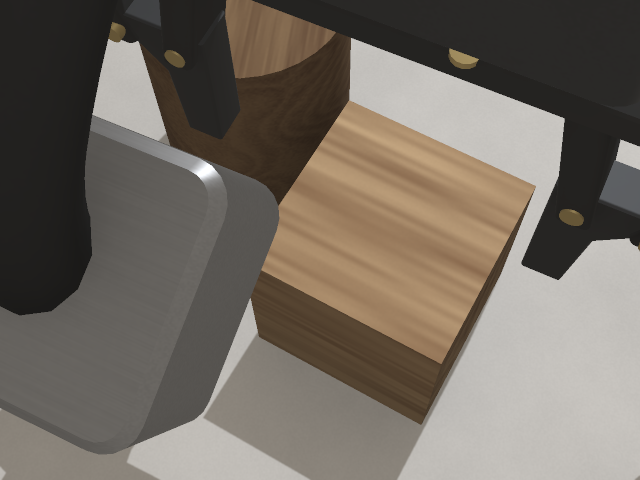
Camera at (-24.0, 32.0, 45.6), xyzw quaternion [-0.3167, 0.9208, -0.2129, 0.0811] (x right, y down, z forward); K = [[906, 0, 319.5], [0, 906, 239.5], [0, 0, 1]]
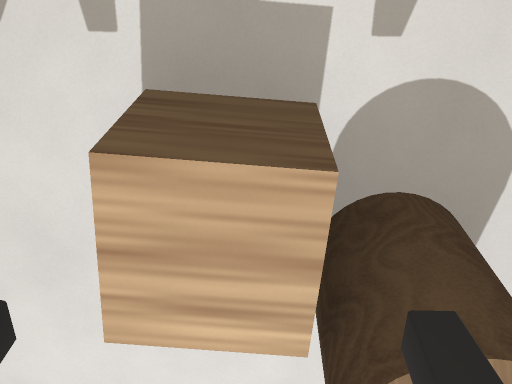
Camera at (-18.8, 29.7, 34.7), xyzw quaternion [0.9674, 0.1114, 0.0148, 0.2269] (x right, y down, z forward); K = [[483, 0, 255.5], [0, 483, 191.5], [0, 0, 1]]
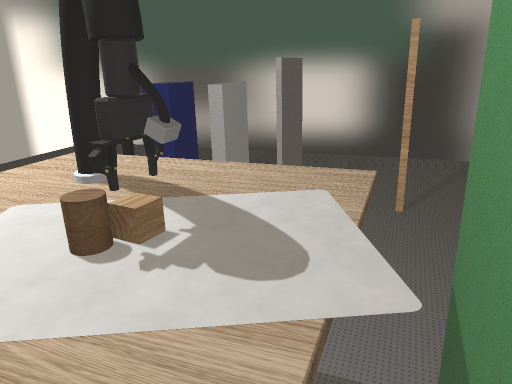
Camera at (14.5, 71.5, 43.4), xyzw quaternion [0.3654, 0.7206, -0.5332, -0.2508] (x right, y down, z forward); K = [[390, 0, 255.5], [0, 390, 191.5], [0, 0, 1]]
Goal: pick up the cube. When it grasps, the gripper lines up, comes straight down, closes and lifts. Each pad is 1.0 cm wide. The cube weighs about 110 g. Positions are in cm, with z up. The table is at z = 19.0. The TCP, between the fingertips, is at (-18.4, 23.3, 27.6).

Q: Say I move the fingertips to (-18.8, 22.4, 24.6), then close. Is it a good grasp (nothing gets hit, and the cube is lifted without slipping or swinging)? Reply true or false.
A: false

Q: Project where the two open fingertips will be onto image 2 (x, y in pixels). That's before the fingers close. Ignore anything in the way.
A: (54, 262) and (346, 269)

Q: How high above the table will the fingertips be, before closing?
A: 5.6 cm

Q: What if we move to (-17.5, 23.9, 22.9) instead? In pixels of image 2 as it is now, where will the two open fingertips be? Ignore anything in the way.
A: (127, 193) and (398, 198)
